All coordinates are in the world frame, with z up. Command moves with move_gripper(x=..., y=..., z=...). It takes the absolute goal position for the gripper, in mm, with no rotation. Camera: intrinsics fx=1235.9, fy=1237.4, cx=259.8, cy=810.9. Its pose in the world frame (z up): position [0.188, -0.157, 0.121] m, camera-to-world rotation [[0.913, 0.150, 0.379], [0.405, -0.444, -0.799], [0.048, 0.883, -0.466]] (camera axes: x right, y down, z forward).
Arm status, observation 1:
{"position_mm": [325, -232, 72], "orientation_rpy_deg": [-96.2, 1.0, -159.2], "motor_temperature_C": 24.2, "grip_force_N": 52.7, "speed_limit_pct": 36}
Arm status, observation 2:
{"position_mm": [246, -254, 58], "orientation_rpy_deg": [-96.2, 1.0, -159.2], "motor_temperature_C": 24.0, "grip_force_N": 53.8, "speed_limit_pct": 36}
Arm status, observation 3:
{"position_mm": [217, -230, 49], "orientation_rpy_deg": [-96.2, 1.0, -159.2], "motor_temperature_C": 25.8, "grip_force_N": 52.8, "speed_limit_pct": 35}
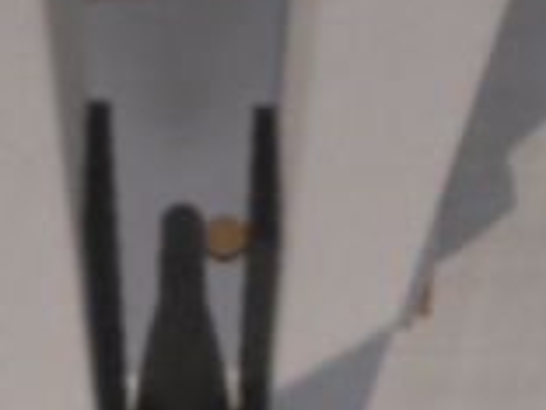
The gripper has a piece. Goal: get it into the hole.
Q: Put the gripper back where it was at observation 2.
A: move_gripper(x=246, y=-254, z=58)
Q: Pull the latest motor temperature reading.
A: 25.8 C
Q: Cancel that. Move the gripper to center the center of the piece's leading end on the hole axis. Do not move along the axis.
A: move_gripper(x=224, y=-235, z=51)
